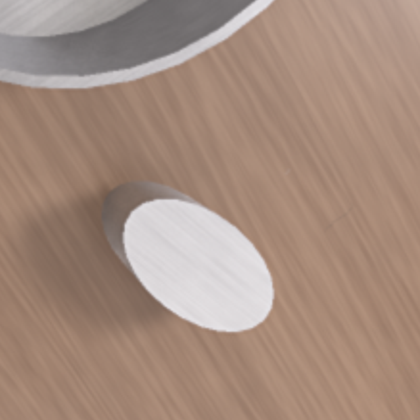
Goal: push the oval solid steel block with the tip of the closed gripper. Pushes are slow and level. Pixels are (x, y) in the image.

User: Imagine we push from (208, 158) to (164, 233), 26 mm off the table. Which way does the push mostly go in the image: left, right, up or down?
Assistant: down

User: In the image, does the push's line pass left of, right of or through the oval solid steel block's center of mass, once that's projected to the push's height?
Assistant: Left of it

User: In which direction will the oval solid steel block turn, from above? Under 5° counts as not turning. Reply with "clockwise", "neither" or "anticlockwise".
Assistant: anticlockwise
